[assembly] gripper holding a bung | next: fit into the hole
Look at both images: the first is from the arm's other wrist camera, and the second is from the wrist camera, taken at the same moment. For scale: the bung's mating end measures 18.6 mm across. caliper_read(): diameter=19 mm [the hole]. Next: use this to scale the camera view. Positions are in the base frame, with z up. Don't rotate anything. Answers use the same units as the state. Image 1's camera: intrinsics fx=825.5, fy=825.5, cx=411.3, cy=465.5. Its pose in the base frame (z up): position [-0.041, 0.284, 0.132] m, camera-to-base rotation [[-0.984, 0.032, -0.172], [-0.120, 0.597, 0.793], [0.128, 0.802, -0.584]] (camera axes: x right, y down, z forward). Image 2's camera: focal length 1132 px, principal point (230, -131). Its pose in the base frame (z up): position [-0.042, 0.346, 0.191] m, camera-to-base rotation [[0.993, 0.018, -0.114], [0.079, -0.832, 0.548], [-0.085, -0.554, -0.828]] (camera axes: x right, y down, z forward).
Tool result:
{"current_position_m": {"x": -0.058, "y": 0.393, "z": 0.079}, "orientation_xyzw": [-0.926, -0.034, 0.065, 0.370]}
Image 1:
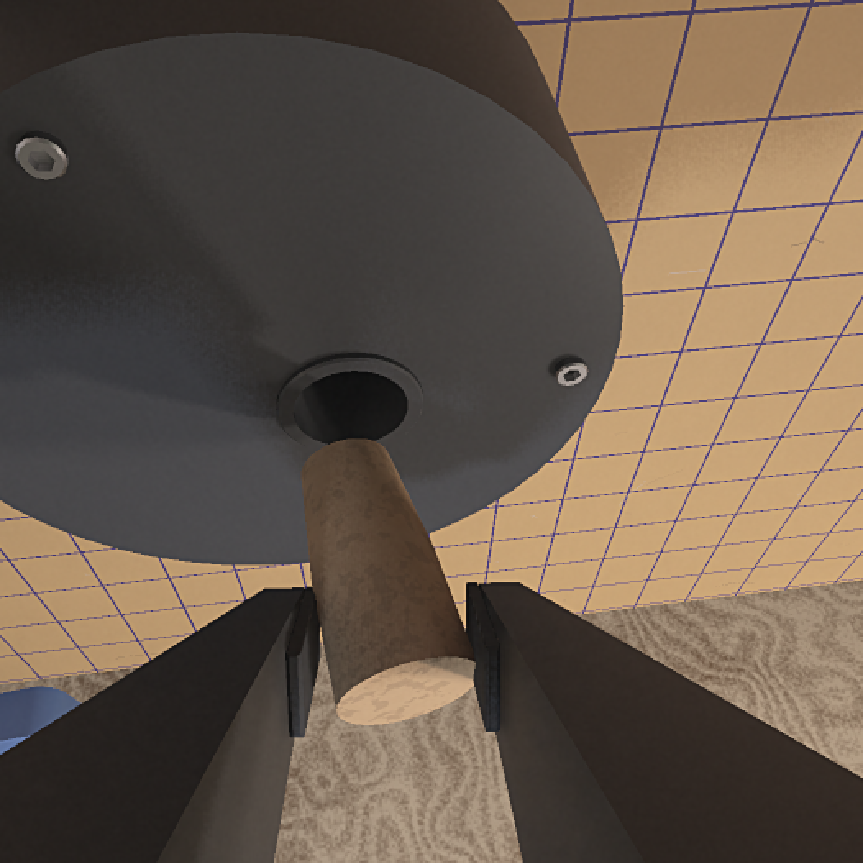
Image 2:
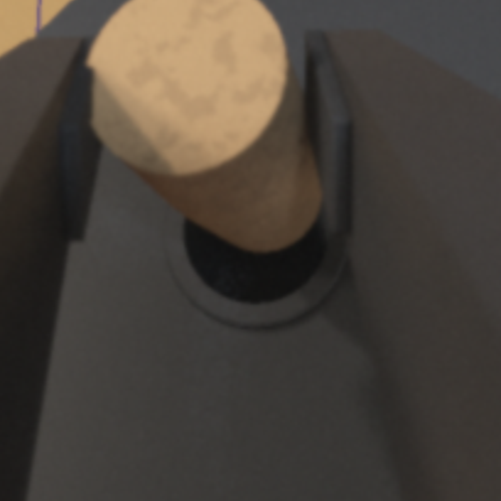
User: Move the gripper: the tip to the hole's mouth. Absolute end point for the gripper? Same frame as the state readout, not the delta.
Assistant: {"x": -0.060, "y": 0.392, "z": 0.068}

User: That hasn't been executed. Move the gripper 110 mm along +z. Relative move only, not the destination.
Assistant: {"x": 0.000, "y": 0.000, "z": 0.110}
